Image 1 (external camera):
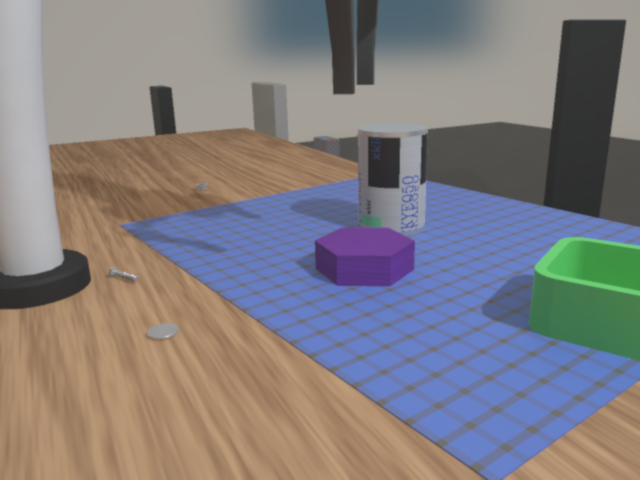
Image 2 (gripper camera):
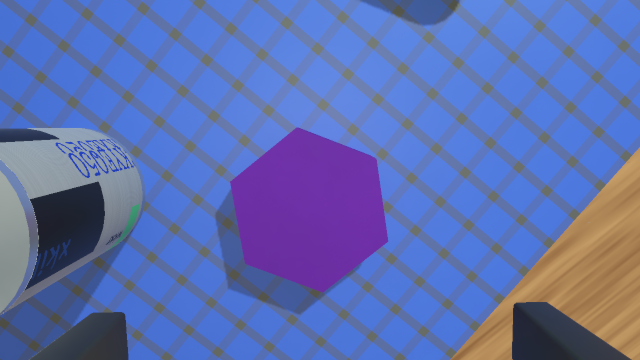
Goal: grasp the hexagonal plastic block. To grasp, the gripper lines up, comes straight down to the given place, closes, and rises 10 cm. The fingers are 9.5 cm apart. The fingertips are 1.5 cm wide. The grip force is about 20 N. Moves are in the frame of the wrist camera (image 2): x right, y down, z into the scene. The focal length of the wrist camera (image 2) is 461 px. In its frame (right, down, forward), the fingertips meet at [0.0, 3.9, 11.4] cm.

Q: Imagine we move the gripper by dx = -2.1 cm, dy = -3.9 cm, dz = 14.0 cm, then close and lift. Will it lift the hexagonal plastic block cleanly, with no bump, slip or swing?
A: No

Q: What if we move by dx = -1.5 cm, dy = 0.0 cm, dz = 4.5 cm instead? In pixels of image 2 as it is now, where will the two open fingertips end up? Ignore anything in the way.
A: [138, 295] and [415, 289]

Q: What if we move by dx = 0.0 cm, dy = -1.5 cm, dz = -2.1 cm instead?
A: [81, 305] and [556, 293]

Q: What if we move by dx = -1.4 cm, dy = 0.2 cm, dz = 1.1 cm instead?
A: [93, 333] and [444, 324]
